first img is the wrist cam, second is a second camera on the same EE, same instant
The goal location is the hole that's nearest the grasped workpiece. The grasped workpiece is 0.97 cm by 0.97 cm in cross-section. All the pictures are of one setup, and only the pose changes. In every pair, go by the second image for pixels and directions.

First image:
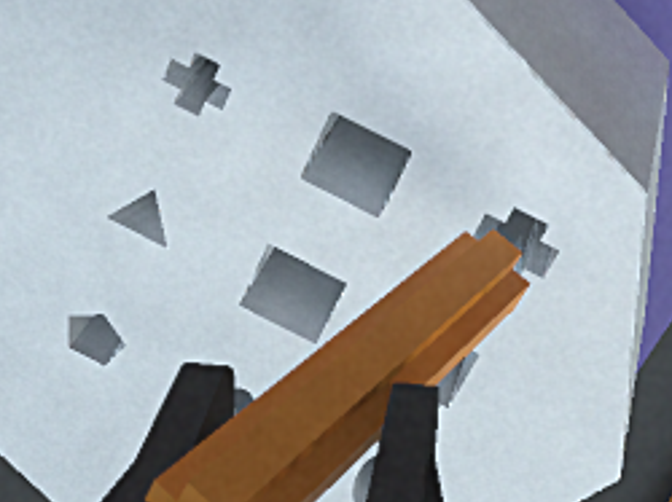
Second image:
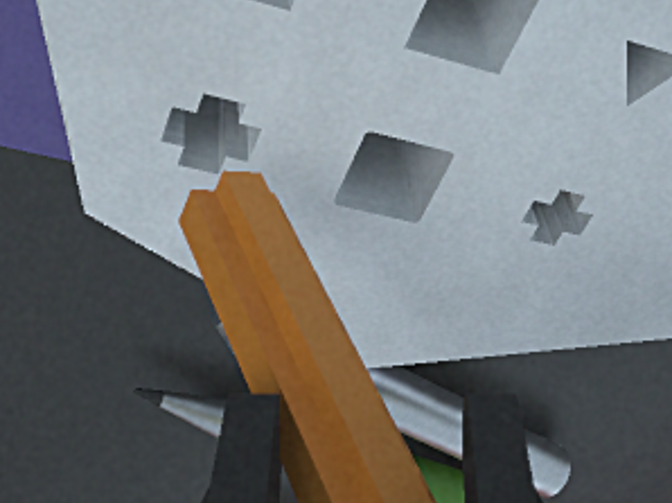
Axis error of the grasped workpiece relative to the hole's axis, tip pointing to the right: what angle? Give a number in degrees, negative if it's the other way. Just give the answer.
-17.5
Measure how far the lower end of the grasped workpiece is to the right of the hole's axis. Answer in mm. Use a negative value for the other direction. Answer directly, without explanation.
1.6
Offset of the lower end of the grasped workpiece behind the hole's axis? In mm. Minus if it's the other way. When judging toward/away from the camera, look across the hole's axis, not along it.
2.6
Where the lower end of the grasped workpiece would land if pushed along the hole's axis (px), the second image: [225, 153]
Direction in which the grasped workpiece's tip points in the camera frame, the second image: [-0.40, -0.64, 0.65]

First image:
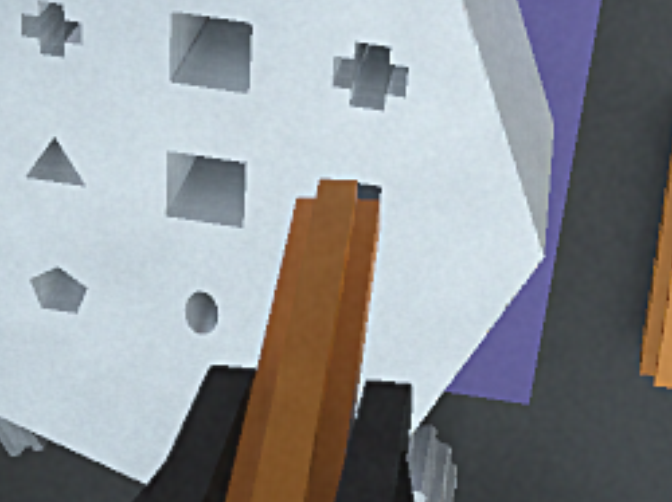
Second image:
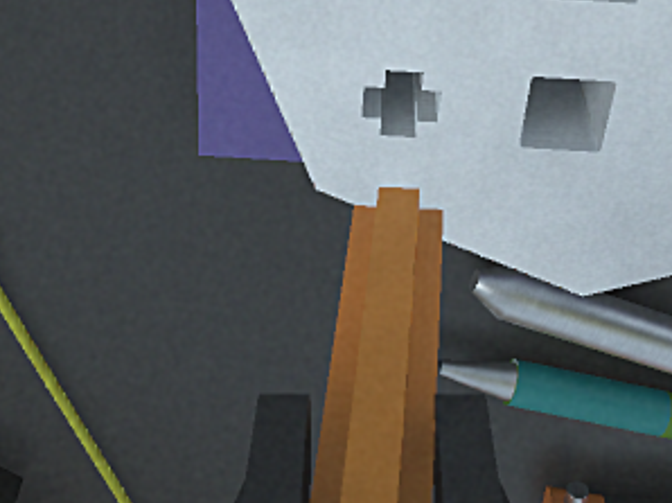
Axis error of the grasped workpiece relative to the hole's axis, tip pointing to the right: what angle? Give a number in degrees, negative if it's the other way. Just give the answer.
4.4
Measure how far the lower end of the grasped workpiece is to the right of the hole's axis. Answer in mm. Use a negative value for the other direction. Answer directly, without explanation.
-0.8
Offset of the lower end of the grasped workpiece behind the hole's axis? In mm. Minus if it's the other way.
-2.5
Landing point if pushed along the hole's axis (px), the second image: [394, 88]
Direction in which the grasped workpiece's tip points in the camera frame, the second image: [0.08, -0.57, 0.82]
